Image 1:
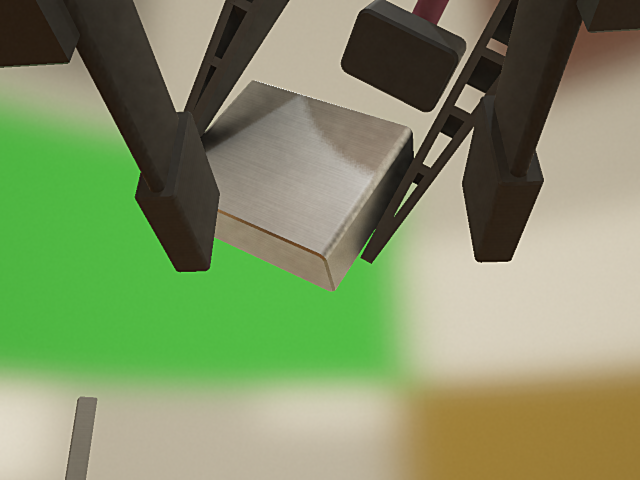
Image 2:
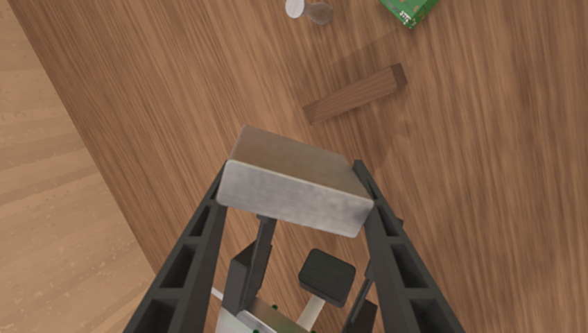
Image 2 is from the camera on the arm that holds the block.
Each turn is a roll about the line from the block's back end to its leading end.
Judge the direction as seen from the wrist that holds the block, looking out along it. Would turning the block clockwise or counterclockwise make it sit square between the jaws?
Counterclockwise

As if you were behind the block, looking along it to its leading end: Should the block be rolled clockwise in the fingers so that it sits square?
No

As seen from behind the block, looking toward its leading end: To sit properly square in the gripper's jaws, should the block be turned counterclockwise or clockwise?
Counterclockwise

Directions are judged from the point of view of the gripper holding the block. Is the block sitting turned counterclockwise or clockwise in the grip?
Clockwise
